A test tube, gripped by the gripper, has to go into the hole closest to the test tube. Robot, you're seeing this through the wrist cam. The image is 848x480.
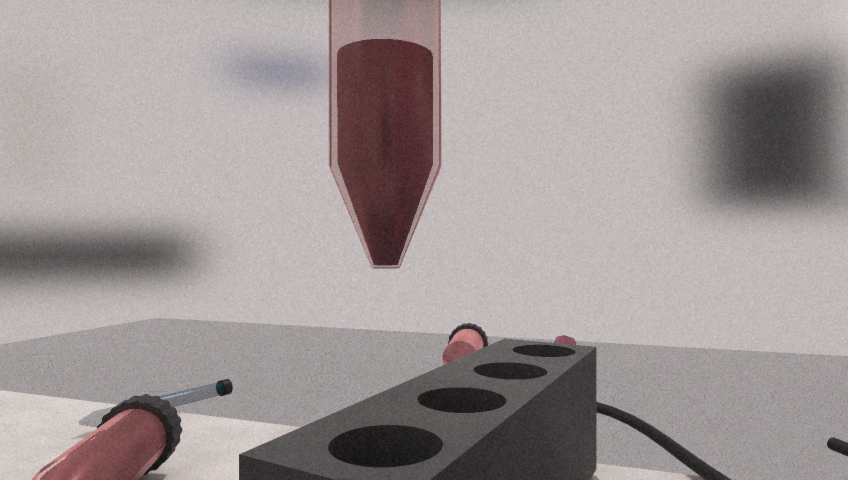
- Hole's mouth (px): [385, 444]
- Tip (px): [385, 268]
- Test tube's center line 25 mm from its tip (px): [385, 168]
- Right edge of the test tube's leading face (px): [399, 267]
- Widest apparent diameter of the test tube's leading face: 28 px
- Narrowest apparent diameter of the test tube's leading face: 1 px
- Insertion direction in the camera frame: [0.00, 1.00, 0.00]
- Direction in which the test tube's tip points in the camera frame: [0.00, 1.00, 0.00]
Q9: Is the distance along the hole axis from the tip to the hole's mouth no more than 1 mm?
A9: No
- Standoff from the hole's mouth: 0.0441 m
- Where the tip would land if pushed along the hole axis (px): [385, 443]
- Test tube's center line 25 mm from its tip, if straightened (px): [385, 168]
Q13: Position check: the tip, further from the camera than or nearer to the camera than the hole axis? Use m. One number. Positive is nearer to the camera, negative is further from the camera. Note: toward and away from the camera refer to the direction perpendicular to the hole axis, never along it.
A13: 0.0000
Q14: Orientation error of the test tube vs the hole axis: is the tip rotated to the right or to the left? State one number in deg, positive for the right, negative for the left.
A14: 0
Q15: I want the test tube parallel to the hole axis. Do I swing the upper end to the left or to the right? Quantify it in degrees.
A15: 0 degrees
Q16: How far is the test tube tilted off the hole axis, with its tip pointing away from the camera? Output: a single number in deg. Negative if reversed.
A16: 0
